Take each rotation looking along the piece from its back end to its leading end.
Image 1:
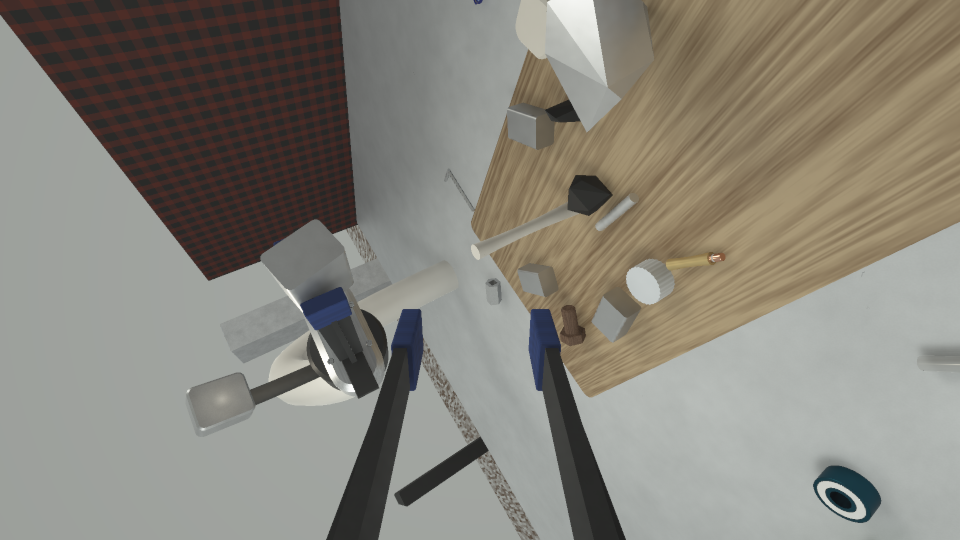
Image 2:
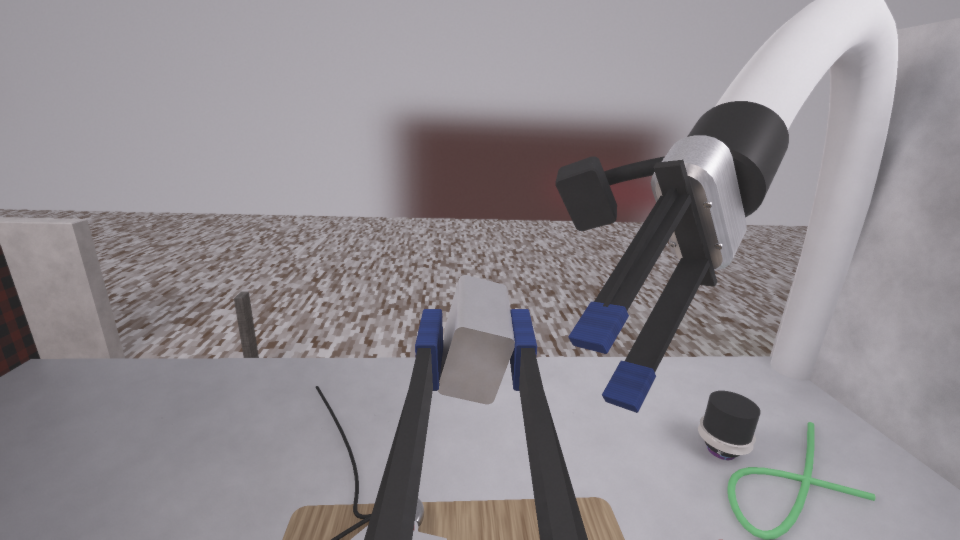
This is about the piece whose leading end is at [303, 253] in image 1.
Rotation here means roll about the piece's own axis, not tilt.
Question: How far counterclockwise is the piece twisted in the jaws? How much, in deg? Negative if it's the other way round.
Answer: -16
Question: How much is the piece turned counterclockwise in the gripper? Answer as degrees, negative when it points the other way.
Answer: -16
